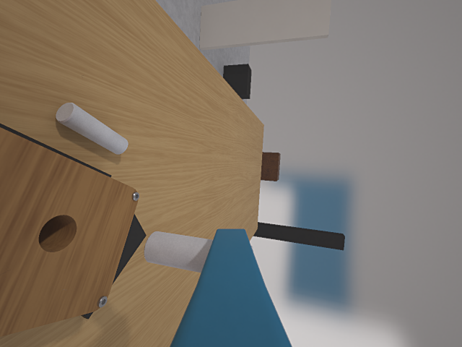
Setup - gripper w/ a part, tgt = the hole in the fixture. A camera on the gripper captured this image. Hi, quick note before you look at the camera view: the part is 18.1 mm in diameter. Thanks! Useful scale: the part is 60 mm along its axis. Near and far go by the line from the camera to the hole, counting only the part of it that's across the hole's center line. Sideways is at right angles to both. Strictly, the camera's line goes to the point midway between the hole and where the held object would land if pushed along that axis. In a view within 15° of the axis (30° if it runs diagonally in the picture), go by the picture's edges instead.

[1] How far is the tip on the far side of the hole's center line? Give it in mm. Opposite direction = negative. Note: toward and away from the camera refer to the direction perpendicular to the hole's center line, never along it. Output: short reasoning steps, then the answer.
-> Tip at (152, 246), hole at (59, 233)
Gap along the axis ≈ 39.1 mm
Pushed straight in, it lands at (101, 236)
Its miss has a component of 40.8 px to the far side
Scale that way ≈ 1.42 px/mm
Offset = 40.8 / 1.42 = 28.7 mm
Final answer: 28.7
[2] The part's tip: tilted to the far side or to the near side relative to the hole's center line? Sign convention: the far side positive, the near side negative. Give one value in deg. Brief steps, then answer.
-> If it were straight, the part would be seen about 57° from end-on
It's seen about 58° from end-on
Its tail end leans 58 - 57 = 1° to the far side, so its tip points to the near side
Final answer: -1
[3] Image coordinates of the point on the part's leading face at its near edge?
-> (145, 244)
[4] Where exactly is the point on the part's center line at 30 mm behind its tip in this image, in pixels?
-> (198, 254)
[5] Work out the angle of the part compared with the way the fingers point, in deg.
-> 74°
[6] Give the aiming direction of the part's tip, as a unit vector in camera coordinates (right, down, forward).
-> [-0.96, -0.07, 0.26]
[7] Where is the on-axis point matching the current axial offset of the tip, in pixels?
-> (118, 245)
